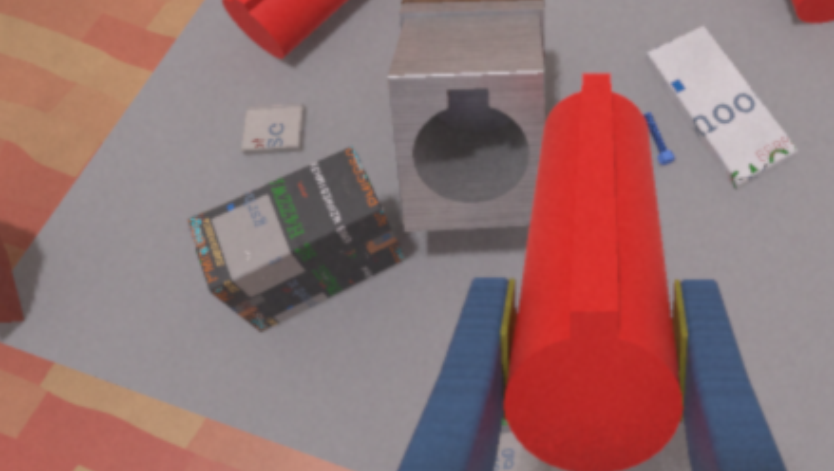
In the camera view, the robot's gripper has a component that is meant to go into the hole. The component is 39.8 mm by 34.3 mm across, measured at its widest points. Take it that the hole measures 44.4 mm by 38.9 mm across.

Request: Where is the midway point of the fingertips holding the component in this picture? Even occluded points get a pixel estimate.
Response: (594, 320)
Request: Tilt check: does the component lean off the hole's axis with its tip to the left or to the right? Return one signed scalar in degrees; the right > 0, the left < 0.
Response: 6
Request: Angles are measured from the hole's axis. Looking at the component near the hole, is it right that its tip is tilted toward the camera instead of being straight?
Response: No
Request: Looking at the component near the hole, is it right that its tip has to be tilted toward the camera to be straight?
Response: Yes
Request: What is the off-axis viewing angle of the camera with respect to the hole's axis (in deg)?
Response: 32
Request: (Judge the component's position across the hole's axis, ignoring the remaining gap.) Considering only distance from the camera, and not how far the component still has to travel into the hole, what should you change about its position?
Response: Move it farther from the camera
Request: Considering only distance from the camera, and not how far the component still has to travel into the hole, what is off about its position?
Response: It is too close to the camera
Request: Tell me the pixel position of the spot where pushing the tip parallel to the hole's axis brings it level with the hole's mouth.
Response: (592, 121)
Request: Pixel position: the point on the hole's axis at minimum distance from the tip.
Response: (470, 171)
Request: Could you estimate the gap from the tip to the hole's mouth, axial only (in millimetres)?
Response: 10.3
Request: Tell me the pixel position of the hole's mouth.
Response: (471, 155)
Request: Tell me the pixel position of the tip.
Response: (596, 137)
